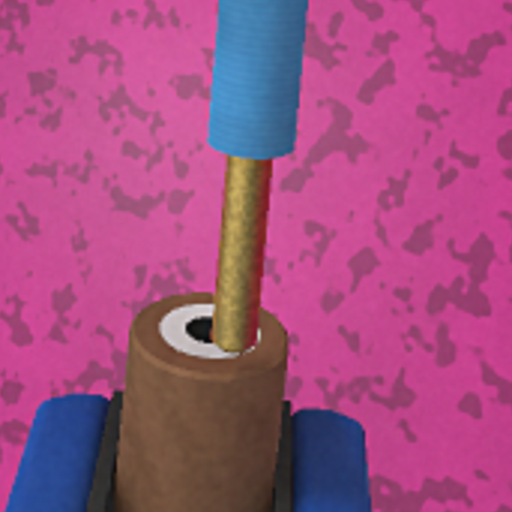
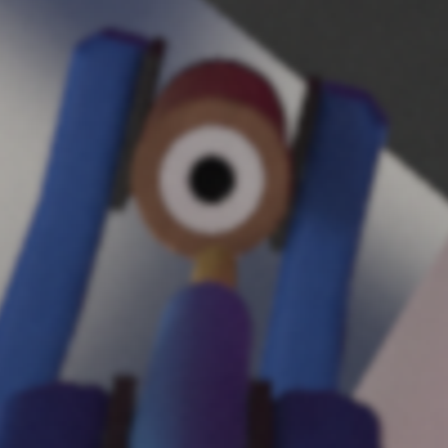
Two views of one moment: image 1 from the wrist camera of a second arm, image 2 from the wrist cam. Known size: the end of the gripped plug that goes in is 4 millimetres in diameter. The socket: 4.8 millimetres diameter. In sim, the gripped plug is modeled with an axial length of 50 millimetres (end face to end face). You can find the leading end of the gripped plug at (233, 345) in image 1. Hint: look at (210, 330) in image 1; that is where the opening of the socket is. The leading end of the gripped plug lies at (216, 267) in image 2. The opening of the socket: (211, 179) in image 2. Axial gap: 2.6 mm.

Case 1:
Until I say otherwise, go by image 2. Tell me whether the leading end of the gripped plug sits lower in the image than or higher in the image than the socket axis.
Lower
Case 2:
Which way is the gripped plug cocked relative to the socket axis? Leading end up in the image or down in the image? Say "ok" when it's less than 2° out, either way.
ok
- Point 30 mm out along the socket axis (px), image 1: (242, 14)
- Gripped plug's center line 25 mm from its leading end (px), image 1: (258, 62)
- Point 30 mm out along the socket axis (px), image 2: (198, 274)
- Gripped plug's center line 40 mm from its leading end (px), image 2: (189, 434)
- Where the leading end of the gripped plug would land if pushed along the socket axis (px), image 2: (217, 259)
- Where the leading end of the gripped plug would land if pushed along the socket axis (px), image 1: (230, 373)
